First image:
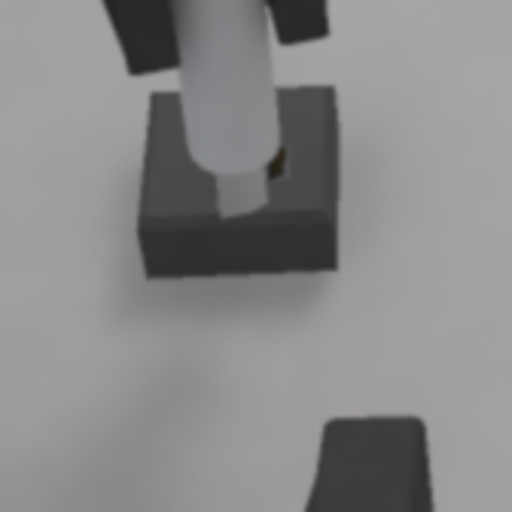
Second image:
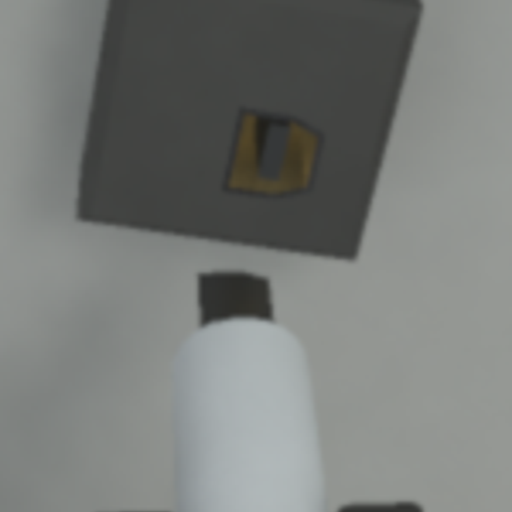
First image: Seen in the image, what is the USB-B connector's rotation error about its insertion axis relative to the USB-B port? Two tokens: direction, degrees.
anticlockwise 13
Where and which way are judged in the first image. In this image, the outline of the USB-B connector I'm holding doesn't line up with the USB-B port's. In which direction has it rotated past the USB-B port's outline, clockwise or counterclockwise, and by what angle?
Counterclockwise, 13°.
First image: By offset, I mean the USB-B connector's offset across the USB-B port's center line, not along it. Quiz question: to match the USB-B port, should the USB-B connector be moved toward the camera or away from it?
Away from it
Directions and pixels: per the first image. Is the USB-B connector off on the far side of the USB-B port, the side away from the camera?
No
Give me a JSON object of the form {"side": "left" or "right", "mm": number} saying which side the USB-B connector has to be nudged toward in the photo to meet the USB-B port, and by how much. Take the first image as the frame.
{"side": "right", "mm": 3.8}
